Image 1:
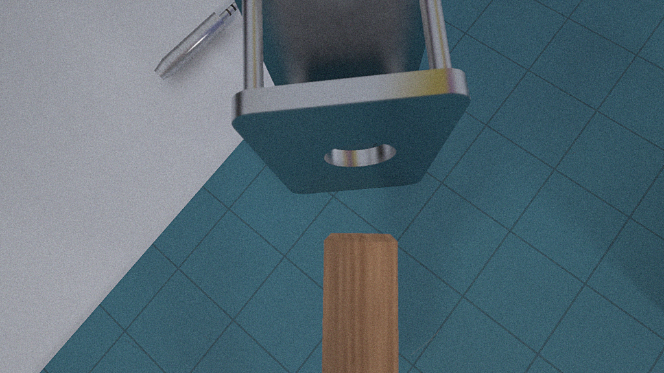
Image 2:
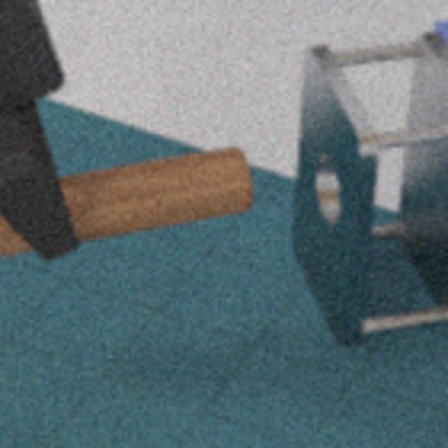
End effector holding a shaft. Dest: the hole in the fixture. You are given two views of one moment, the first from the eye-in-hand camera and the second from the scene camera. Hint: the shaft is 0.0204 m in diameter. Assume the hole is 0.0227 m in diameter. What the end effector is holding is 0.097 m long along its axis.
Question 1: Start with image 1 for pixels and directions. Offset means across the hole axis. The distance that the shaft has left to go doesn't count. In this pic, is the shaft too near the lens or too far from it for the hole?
Too near

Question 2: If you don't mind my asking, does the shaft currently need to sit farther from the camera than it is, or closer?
farther

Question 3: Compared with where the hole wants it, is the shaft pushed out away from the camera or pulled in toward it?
Pulled in

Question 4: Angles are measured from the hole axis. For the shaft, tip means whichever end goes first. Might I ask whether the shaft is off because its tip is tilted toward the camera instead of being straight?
Yes

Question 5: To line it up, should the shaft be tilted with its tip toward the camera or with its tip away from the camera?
Tilt it 7° with its tip away from the camera.

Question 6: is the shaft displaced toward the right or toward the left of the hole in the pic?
toward the left

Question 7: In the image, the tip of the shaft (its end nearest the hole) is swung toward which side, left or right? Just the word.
right

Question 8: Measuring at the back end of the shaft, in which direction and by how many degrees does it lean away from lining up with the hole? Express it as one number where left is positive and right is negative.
+5°

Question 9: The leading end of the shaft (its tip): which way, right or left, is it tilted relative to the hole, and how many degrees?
Right, 5°
